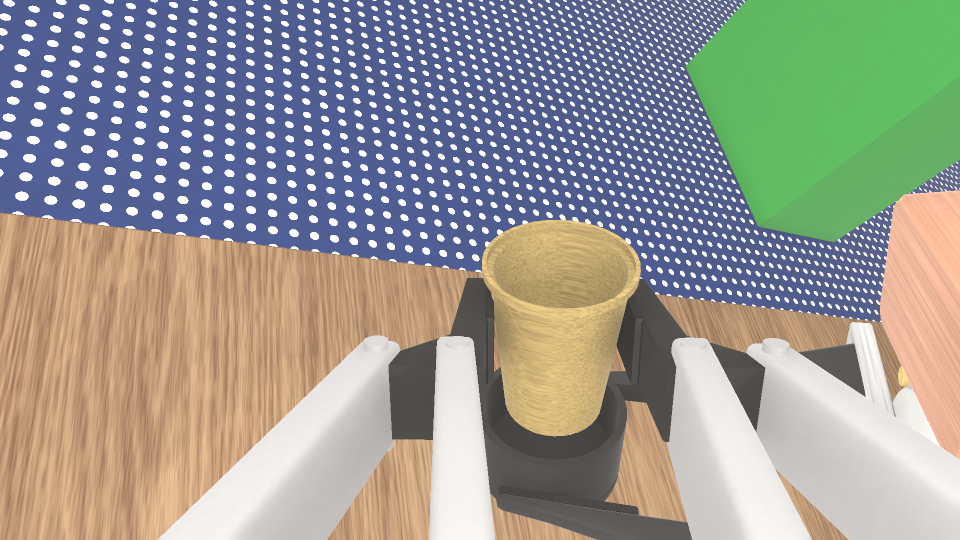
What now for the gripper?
It's lined up and straight, so guide it straight in.
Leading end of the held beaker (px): (552, 399)
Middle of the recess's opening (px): (551, 405)
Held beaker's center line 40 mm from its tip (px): (559, 275)
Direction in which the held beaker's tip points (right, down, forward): [0.02, 0.81, 0.59]
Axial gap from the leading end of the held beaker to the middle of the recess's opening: 5.1 mm
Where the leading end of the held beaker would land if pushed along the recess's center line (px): (552, 412)
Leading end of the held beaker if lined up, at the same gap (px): (552, 392)
